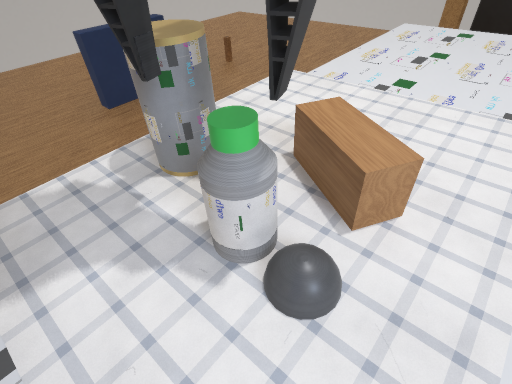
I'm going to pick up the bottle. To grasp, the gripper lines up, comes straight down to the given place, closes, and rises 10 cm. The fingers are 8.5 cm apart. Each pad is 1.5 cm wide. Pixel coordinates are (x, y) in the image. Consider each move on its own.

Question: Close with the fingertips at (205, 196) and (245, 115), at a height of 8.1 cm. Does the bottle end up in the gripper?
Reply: Yes

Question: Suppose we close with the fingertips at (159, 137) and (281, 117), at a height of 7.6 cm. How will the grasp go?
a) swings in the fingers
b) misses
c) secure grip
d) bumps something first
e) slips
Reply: b

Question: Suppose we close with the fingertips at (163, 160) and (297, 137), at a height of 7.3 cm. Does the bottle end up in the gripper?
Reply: Yes

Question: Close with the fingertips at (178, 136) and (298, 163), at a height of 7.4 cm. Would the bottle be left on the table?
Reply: No

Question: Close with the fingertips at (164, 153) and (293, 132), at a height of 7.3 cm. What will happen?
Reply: It slips out of the fingers as they lift.

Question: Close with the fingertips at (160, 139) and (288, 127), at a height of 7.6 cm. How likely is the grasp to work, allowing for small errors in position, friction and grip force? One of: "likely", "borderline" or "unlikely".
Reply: unlikely
